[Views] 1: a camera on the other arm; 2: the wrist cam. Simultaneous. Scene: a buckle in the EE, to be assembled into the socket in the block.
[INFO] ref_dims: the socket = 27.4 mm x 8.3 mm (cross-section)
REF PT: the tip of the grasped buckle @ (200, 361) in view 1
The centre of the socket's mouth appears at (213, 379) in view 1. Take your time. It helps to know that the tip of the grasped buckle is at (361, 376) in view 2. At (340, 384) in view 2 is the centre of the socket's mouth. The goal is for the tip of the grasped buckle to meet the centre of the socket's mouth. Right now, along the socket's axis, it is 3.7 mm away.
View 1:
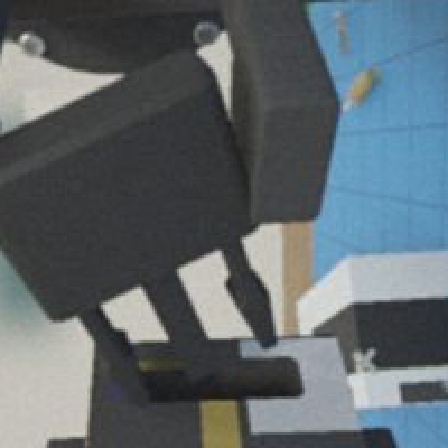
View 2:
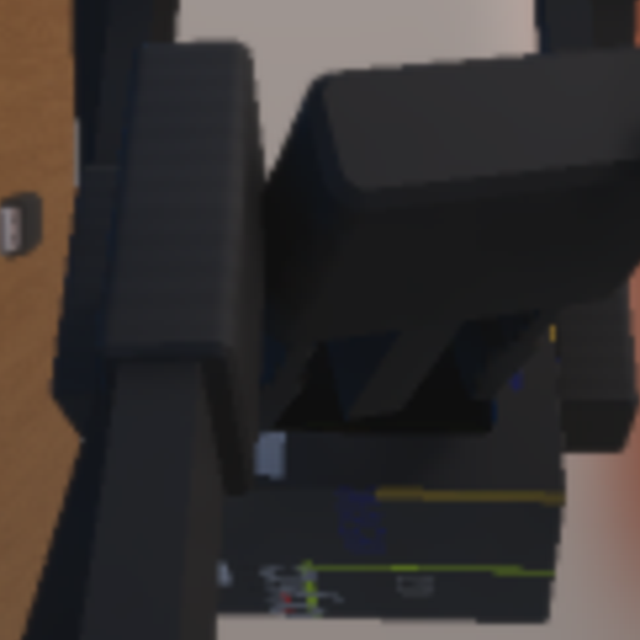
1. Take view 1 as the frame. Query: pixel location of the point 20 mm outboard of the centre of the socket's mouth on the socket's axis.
(215, 287)
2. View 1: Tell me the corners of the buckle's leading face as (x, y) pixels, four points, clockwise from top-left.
(126, 377), (261, 314), (279, 344), (136, 410)
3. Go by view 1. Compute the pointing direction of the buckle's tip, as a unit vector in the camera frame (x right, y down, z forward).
[0.33, 0.68, 0.65]
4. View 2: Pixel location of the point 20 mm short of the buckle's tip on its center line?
(424, 275)
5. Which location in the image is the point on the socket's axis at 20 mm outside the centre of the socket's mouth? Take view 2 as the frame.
(328, 284)
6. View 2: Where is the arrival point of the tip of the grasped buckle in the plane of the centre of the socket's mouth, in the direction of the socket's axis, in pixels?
(362, 393)
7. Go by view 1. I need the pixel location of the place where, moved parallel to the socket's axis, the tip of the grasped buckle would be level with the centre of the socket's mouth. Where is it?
(200, 376)
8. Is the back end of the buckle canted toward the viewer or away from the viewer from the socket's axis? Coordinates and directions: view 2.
toward
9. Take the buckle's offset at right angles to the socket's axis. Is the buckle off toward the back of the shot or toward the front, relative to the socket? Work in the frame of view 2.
Toward the front
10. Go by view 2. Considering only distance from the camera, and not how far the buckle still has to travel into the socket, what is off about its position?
It is too close to the camera
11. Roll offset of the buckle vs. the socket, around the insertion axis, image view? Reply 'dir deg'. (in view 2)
ccw 15
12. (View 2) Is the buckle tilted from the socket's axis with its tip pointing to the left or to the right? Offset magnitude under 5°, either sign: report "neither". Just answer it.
left
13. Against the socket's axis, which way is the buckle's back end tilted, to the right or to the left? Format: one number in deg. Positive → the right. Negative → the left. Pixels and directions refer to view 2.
+17
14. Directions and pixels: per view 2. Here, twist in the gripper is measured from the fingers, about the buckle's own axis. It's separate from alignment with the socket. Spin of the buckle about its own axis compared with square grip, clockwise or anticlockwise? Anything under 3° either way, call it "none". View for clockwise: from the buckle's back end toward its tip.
anticlockwise
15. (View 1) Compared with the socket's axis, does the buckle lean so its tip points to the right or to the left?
right
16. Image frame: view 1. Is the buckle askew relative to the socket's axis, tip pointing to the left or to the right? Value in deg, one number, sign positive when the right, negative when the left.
+17
